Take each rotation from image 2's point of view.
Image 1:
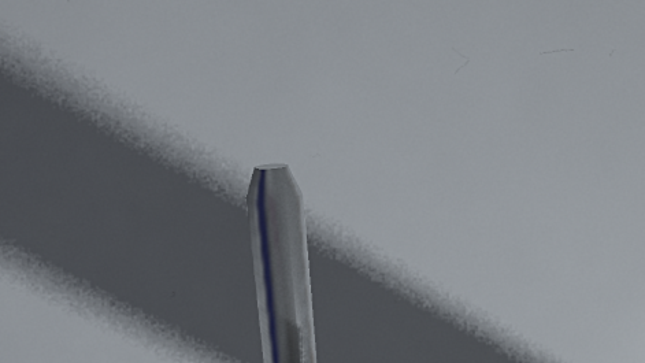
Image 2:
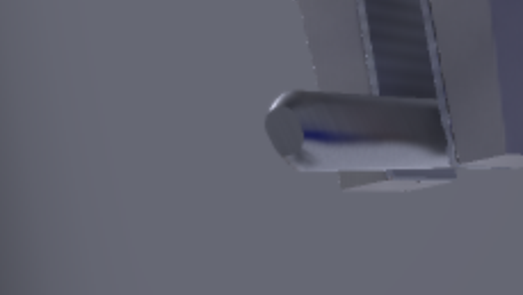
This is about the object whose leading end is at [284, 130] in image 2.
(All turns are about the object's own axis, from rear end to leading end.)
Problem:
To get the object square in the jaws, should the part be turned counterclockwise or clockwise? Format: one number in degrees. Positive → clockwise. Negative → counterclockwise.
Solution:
17

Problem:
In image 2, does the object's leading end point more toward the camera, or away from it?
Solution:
Toward
